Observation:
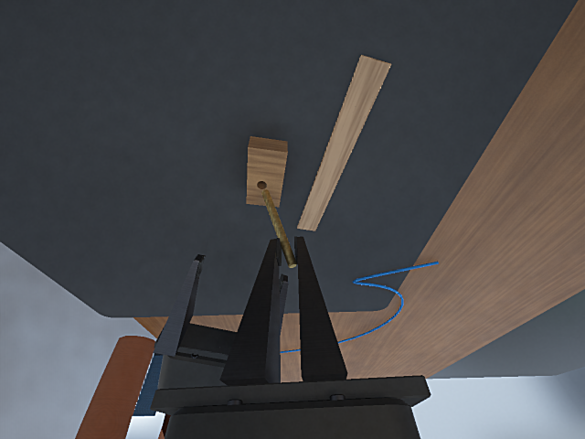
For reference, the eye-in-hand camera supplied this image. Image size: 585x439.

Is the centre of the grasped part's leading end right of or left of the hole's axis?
Right
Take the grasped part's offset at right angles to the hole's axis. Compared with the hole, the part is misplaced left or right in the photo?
Right
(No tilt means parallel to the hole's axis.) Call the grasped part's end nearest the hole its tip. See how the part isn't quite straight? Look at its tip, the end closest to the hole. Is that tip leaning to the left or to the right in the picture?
Left
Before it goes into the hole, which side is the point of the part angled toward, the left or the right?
It's angled toward the left.
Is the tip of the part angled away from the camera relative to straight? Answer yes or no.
no
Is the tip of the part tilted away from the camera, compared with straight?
No
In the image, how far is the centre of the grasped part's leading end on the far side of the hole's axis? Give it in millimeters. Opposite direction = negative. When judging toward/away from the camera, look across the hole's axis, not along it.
+2.5
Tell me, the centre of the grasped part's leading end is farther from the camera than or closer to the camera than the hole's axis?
Farther
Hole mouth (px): [261, 185]
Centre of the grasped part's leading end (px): [265, 191]
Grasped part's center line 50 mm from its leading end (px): [287, 249]
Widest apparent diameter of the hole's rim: 10 px
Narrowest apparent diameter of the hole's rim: 8 px
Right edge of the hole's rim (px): [266, 185]
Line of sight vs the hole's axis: 37°
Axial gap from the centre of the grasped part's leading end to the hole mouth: 3.7 mm
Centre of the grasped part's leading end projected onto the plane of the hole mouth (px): [265, 188]
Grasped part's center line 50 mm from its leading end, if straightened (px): [259, 247]
